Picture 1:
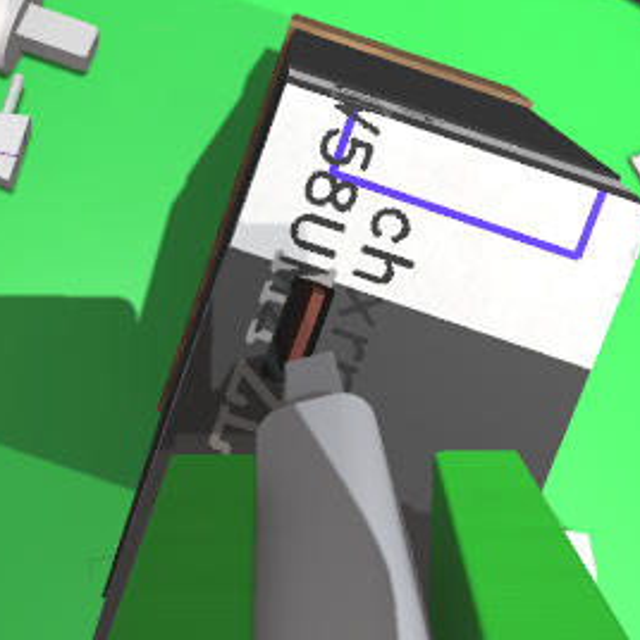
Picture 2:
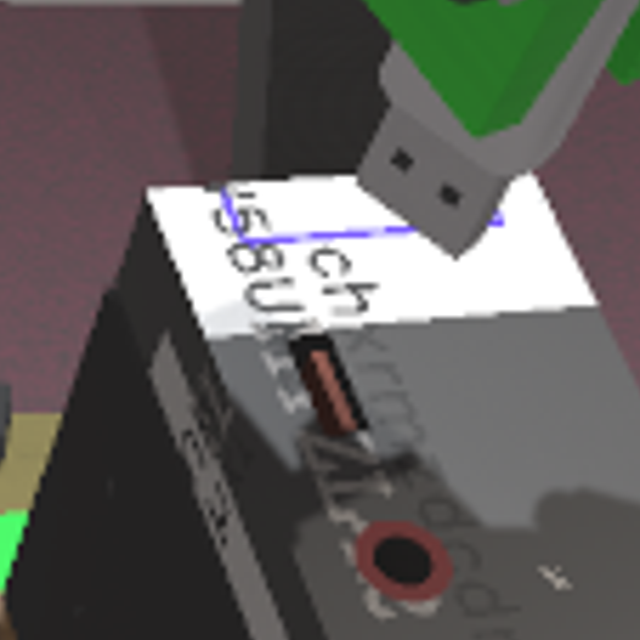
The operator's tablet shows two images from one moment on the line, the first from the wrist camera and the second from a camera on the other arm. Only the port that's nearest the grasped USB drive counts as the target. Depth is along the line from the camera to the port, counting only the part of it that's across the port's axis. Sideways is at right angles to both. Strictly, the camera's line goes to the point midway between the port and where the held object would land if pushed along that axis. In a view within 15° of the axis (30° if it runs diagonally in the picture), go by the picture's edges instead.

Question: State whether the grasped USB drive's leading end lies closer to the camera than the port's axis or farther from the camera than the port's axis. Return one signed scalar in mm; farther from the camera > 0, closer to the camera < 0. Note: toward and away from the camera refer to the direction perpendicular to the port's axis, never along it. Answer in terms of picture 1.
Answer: -1

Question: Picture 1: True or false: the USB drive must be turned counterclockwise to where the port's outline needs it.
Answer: False

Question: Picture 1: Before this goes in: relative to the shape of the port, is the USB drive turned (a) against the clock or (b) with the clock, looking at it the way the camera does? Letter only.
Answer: a

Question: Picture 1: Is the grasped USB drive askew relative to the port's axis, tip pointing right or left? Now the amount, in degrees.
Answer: Left, 3°

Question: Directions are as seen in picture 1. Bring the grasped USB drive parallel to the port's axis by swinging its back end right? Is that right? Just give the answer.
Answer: No

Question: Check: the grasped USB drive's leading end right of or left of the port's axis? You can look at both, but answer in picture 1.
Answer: Right

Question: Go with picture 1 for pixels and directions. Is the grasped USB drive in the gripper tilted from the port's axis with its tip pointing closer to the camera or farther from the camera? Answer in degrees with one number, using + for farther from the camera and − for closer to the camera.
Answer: -1

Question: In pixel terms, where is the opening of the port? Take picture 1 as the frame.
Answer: [297, 332]

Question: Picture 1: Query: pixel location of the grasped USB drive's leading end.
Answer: [325, 416]

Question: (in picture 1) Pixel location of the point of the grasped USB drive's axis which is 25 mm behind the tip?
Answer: [347, 600]

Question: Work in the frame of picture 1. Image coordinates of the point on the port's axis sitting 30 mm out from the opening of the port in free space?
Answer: [291, 473]

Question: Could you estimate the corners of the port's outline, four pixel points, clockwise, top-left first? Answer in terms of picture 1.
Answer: [294, 274], [336, 289], [299, 389], [258, 375]

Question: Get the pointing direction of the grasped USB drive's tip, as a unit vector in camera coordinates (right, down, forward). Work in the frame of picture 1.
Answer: [0.00, -0.13, 0.99]

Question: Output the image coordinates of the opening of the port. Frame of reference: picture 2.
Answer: [327, 384]

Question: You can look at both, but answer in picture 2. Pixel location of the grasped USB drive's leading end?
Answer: [416, 212]

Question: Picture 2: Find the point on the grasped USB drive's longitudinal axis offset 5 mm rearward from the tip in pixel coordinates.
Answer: [436, 172]

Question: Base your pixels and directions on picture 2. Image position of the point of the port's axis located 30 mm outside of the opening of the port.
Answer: [428, 158]

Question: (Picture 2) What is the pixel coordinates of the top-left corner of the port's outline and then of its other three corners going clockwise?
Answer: [282, 337], [329, 333], [372, 432], [324, 436]

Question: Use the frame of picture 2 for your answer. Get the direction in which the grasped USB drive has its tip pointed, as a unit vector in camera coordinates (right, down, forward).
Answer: [-0.22, 0.55, 0.80]

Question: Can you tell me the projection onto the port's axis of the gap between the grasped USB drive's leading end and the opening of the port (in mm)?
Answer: 21 mm

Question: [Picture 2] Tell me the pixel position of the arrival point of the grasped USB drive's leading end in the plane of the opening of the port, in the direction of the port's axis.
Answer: [345, 369]

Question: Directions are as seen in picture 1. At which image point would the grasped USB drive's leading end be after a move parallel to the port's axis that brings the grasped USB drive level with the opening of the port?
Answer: [322, 326]

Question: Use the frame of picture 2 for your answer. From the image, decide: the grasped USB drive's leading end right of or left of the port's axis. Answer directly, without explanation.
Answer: Right

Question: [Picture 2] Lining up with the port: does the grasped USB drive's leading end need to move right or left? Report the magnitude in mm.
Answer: Left, 1 mm
